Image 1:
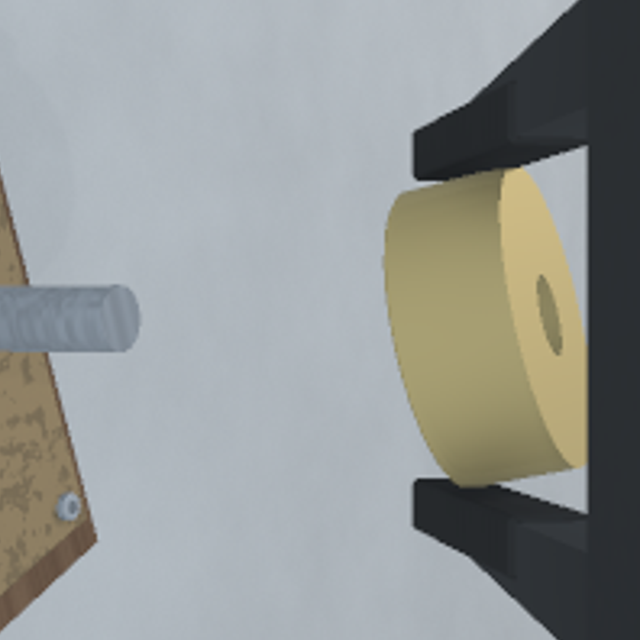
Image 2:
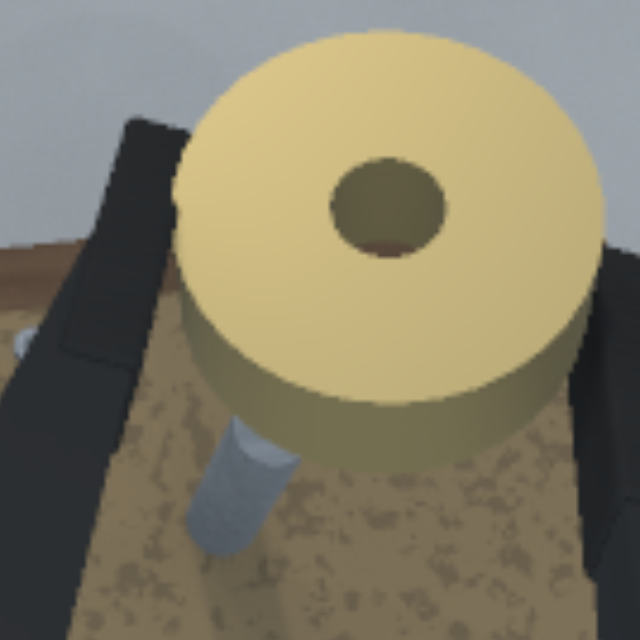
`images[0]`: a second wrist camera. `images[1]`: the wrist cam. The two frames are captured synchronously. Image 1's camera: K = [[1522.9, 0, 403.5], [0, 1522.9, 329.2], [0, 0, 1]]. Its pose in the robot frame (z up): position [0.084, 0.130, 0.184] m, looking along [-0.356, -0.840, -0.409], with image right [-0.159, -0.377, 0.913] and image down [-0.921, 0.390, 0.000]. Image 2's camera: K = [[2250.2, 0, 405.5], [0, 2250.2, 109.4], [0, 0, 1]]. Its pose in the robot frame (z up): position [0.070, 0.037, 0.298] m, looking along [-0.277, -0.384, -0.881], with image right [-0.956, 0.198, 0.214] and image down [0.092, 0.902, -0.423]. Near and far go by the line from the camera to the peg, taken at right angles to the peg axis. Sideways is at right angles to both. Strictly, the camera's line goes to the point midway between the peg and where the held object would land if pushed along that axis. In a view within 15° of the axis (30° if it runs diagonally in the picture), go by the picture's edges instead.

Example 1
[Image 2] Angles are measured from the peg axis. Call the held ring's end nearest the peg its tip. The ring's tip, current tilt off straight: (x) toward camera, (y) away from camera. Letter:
x
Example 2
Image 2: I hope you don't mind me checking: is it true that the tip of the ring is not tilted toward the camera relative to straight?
No
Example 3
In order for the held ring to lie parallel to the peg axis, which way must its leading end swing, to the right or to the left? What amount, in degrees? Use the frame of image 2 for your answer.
13° left
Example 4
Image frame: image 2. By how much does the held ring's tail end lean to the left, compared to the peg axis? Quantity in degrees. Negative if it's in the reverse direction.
13
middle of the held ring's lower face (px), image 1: (440, 339)
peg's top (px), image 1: (121, 318)
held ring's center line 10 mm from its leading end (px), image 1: (518, 322)
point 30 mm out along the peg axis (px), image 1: (319, 318)
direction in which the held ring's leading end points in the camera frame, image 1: [-0.93, 0.21, 0.30]
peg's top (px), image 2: (274, 424)
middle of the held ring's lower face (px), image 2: (384, 287)
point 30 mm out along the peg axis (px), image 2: (324, 331)
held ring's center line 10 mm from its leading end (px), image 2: (387, 230)
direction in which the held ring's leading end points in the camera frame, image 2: [-0.03, 0.56, 0.83]
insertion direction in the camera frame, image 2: [-0.21, 0.42, 0.88]
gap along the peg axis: 47.0 mm
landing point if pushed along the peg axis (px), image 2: (295, 440)
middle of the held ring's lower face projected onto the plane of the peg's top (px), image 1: (116, 338)
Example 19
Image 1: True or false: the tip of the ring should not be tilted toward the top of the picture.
False
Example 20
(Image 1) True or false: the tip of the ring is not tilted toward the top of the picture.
True
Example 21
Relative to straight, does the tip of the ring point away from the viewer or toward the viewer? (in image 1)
toward
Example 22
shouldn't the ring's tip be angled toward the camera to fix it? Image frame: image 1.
no
